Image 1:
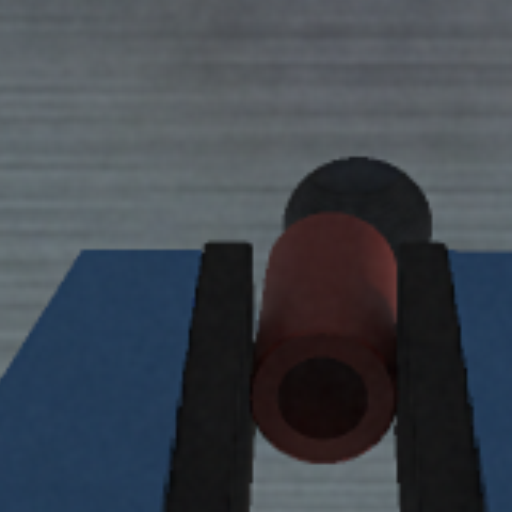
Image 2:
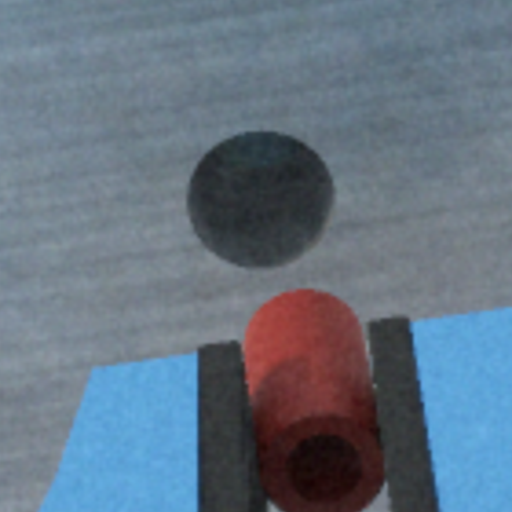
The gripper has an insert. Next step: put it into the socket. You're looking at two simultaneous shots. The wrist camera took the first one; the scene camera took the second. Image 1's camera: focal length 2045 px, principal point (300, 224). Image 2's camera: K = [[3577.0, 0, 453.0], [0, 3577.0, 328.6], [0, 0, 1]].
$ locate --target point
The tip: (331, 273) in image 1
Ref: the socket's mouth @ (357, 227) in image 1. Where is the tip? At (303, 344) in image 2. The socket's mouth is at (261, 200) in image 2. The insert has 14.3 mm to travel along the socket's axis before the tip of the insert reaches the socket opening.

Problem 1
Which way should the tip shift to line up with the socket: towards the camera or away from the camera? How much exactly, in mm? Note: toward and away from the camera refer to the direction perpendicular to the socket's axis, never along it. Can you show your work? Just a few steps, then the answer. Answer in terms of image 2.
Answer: Image 2: tip at (303, 344), socket at (261, 200)
Image 1: tip at (331, 273), socket at (357, 227)
Let g be the gap along the axis, d the offset away from image 2's camera, and s the offset to the right in image 2
s ≈ 1.8 mm
In image 2 it looks 8.0 mm out along the axis: 0.36 g + 0.93 d - 0.01 s = 8.0
In image 1 it looks 2.3 mm out along the axis: 0.37 g - 0.92 d - 0.11 s = 2.3
Solving: g = 14.4 mm, d = 3.1 mm
Answer: 3.1 mm towards
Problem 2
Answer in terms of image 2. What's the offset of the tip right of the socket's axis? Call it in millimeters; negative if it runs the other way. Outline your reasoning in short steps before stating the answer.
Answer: Tip at (303, 344), socket at (261, 200)
Gap along the axis ≈ 14.3 mm
Pushed straight in, it lands at (295, 246)
Its miss has a component of 30.5 px right
Scale that way ≈ 17.08 px/mm
Offset = 30.5 / 17.08 = 1.8 mm
Answer: 1.8
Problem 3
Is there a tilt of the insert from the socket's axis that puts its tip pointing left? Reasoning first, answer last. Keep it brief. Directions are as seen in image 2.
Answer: Tip at (303, 344)
10 mm back along its center line: (316, 424)
If it were straight, that would be at (310, 420)
The difference has a component of 5.8 px right
At about 19.03 px/mm, that's 5.8 / 19.03 = 0.3 mm
Its rear end leans asin(0.3 / 10) = 2° that way, so its tip points left
Answer: Yes
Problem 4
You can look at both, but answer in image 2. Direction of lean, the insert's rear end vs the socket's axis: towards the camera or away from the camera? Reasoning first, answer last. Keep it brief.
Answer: Tip at (303, 344)
10 mm back along its center line: (316, 424)
If it were straight, that would be at (310, 420)
The difference has a component of 4.9 px away from the camera
At about 17.24 px/mm, that's 4.9 / 17.24 = 0.3 mm
Its rear end leans asin(0.3 / 10) = 2° that way, so its tip points towards the camera
Answer: Away
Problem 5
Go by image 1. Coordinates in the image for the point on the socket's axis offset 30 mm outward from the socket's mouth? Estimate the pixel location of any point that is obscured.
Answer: (367, 478)
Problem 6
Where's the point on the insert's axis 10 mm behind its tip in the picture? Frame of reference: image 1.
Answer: (325, 352)
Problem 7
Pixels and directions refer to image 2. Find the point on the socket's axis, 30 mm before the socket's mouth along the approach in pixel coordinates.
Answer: (275, 415)
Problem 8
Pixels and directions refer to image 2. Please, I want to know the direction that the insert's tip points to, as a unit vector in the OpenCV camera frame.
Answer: [-0.10, -0.42, 0.90]
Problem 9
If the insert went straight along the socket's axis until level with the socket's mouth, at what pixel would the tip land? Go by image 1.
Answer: (330, 175)
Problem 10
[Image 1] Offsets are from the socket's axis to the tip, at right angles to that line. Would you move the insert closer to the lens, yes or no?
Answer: No
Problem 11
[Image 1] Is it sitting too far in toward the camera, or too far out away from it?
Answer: Too far in toward the camera
